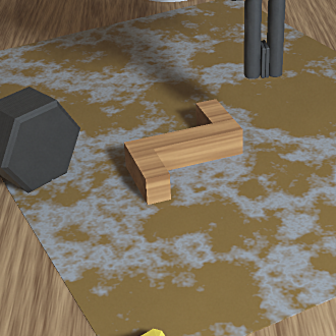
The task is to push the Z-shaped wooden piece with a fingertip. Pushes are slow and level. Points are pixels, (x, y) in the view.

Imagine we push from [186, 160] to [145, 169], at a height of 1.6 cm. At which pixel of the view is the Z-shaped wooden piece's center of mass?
[184, 148]

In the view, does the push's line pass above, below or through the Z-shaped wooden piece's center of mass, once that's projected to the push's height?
Below it

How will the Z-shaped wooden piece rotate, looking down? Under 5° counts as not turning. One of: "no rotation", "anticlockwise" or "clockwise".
clockwise
